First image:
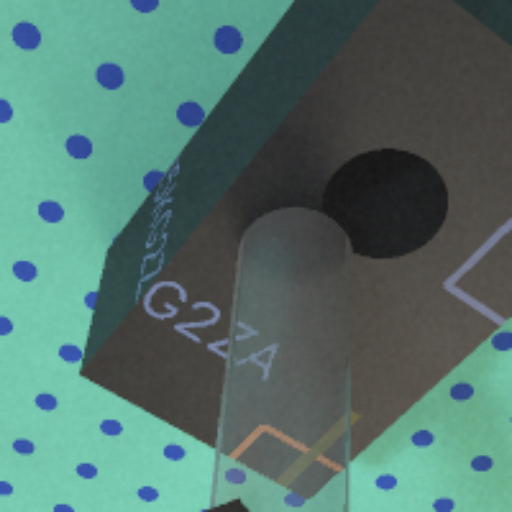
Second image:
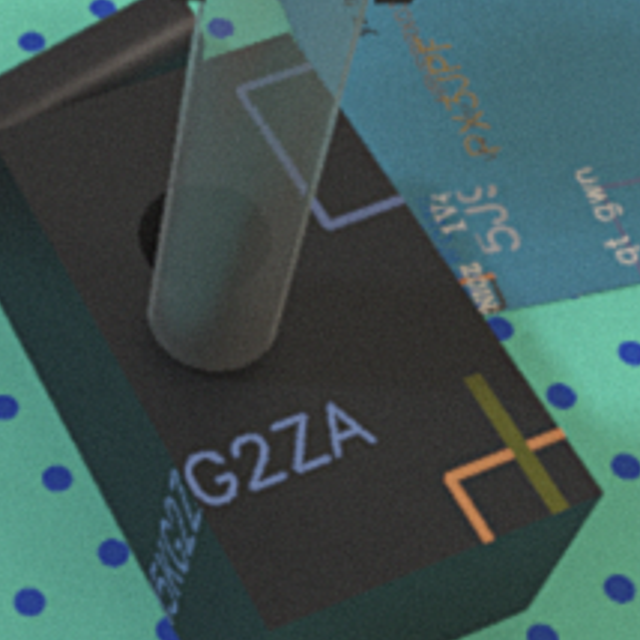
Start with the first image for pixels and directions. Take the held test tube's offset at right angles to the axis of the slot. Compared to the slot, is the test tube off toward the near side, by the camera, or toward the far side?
Toward the far side, 5.5 mm.
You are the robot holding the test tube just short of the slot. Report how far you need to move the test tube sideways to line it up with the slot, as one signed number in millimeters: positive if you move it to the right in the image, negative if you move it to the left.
+10.2 mm
